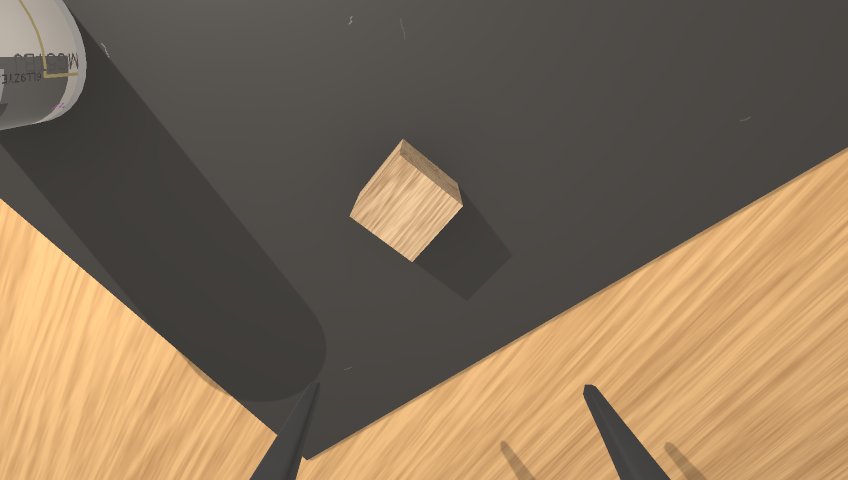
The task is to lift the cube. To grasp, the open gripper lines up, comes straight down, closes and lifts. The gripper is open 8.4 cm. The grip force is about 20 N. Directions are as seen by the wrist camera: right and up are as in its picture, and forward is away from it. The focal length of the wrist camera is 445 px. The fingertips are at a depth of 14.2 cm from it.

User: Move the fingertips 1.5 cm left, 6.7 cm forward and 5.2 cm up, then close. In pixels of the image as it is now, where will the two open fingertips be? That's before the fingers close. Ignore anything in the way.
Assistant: (321, 229) and (500, 231)

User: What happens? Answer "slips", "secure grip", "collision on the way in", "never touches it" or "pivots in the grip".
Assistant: slips

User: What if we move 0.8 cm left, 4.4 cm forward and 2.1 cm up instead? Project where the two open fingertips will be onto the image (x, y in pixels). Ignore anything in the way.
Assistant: (325, 303) and (527, 305)

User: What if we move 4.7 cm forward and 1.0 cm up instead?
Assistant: (345, 326) and (544, 328)
